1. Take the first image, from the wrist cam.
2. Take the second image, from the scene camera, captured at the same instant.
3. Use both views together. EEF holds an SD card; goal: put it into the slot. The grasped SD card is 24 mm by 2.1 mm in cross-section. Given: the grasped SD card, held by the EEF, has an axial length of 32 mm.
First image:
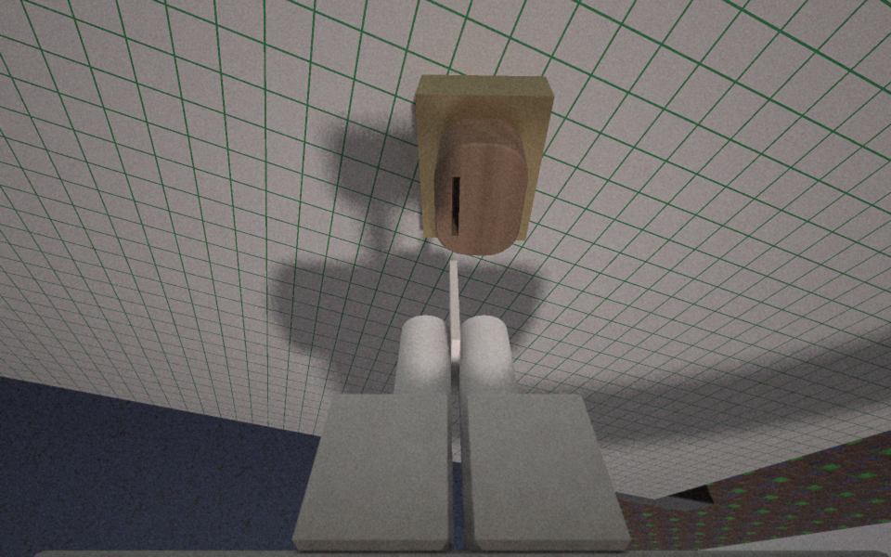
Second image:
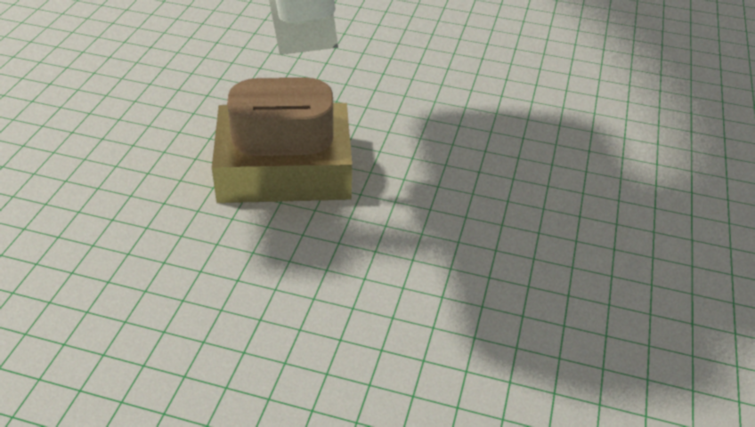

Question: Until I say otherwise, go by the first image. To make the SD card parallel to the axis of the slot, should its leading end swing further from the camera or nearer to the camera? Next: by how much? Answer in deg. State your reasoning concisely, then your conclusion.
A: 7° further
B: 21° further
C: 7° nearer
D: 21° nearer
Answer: If it were straight, the SD card would be seen about 47° from end-on
It's seen about 40° from end-on
Its rear end leans 47 - 40 = 7° nearer to the camera, so its leading end points further from the camera
Answer: C
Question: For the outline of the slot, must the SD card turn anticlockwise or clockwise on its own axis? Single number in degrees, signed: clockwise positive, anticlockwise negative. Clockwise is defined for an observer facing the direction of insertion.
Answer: 0
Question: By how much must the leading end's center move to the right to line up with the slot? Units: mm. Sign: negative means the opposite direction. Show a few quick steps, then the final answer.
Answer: Leading end at [452, 290], slot at [455, 208]
Gap along the axis ≈ 27.9 mm
Pushed straight in, it lands at [456, 236]
Its miss has a component of 2.8 px to the right
Scale that way ≈ 2.75 px/mm
Offset = 2.8 / 2.75 = 1.0 mm
Answer: -1.0
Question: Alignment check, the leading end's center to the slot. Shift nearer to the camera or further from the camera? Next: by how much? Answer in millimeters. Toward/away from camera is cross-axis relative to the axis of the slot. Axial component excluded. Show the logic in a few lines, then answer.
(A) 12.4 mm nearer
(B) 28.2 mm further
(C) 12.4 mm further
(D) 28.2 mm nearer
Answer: The first image: leading end at [452, 290], slot at [455, 208]
The second image: leading end at [309, 50], slot at [281, 107]
Let g be the gap along the axis, d the offset away from the first image's camera, and s the offset to the right in the first image
s ≈ 1.0 mm
In the first image it looks 25.9 mm out along the axis: 0.56 g + 0.83 d - 0.01 s = 25.9
In the second image it looks 22.6 mm out along the axis: 0.81 g - 0.05 d + 0.59 s = 22.6
Solving: g = 27.9 mm, d = 12.4 mm
Answer: A
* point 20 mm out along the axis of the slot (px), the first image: [452, 245]
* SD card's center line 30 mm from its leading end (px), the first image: [454, 366]
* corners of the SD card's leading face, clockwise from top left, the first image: [449, 260], [456, 260], [455, 317], [449, 317]
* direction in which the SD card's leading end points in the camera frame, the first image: [0.00, -0.62, 0.79]
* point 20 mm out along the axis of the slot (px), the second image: [279, 68]
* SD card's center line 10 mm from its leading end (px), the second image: [305, 28]
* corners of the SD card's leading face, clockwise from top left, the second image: [279, 52], [338, 45], [338, 48], [279, 55]
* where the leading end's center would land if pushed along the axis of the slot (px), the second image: [310, 106]
